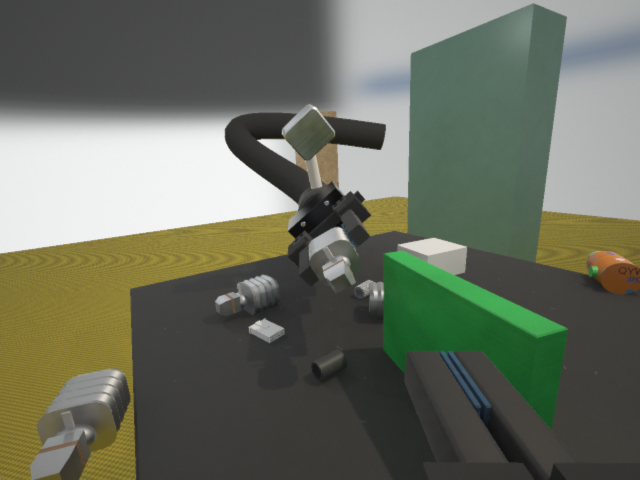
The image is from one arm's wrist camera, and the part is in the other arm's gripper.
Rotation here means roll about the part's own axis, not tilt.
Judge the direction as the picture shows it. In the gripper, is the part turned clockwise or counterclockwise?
Clockwise
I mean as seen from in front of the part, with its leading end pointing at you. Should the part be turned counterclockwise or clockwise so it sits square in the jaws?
Counterclockwise
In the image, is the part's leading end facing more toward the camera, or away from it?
Toward
